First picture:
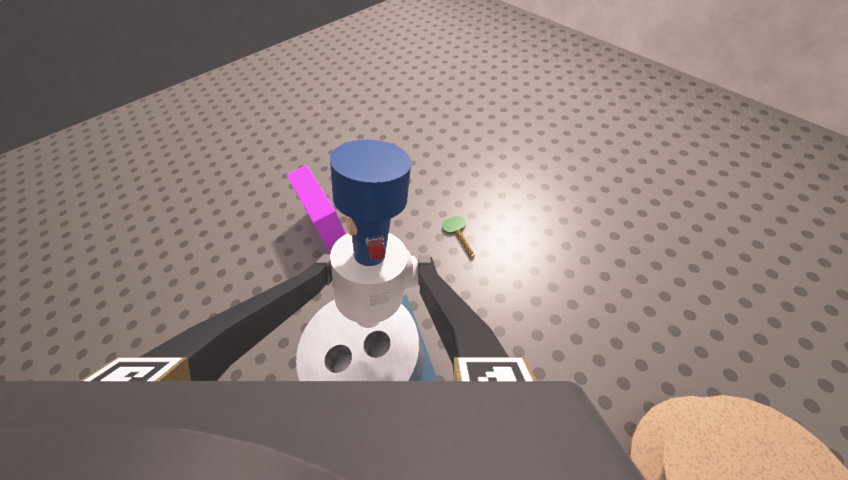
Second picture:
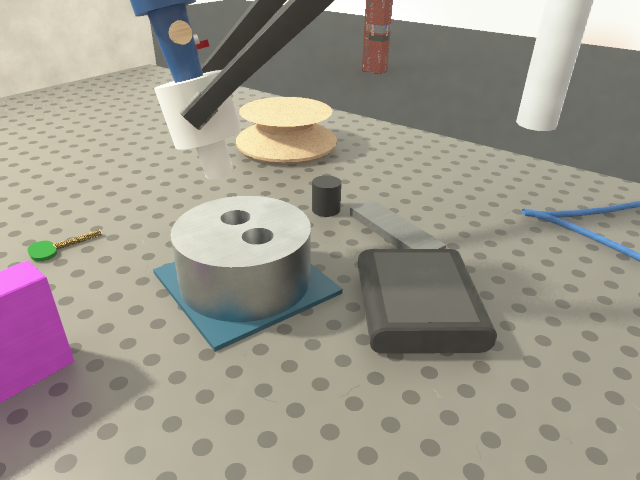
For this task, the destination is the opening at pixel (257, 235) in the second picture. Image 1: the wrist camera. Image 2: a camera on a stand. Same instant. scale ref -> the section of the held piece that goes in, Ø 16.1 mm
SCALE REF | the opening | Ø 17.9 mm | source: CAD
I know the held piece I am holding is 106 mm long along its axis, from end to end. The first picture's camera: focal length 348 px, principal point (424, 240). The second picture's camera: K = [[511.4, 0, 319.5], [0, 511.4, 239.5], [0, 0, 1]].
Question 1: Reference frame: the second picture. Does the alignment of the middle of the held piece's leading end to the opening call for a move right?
yes

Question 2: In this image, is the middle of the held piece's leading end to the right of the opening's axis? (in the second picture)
no

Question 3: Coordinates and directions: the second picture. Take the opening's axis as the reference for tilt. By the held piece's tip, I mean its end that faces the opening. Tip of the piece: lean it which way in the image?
Left

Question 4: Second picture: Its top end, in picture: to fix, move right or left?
right

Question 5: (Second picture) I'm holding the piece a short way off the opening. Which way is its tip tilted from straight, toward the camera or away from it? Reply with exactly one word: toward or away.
toward

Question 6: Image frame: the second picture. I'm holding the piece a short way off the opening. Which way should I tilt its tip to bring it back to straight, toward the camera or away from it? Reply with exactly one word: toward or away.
away

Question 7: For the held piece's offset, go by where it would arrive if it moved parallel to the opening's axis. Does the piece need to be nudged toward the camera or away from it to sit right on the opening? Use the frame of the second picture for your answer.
Toward it

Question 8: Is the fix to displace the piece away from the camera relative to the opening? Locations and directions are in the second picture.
No
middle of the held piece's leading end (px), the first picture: (368, 316)
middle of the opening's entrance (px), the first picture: (338, 358)
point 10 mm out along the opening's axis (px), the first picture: (333, 353)
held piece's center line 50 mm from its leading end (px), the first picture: (369, 258)
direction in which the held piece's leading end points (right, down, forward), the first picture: [-0.12, 0.72, 0.68]
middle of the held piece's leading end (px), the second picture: (220, 174)
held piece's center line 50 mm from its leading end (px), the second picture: (190, 84)
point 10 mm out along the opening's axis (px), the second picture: (256, 220)
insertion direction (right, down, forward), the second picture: [-0.02, 0.85, 0.53]
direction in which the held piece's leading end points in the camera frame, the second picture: [0.23, 0.89, 0.40]
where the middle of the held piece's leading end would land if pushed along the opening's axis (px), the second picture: (224, 218)
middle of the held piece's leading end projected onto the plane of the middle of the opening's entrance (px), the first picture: (378, 333)

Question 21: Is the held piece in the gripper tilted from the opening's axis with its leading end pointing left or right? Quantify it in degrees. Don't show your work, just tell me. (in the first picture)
left, 12 degrees

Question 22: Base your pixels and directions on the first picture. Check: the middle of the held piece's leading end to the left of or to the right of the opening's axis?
right

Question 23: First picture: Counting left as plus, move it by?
24.4 mm

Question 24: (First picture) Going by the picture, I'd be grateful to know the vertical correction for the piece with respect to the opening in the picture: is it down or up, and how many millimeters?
Down, 15.2 mm

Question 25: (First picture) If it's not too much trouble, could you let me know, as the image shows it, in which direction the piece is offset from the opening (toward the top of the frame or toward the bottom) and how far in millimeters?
Toward the top of the frame, 15.2 mm
